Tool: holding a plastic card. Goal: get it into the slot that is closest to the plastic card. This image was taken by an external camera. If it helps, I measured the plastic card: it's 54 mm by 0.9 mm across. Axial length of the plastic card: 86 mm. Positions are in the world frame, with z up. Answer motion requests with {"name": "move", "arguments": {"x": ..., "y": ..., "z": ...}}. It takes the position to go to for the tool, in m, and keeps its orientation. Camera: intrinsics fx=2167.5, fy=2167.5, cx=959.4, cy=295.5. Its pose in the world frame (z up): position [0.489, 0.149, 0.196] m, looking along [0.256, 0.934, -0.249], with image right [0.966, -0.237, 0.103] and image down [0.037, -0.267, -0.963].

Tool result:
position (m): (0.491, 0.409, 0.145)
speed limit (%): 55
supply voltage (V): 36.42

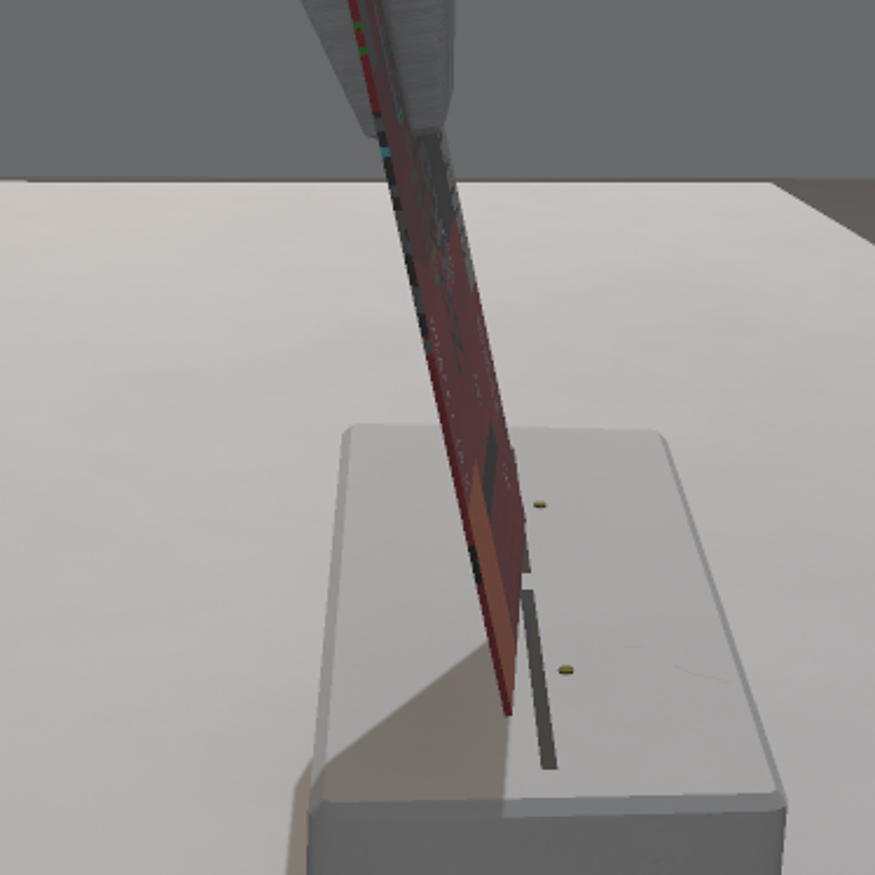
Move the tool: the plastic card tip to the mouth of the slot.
{"name": "move", "arguments": {"x": 0.494, "y": 0.414, "z": 0.134}}
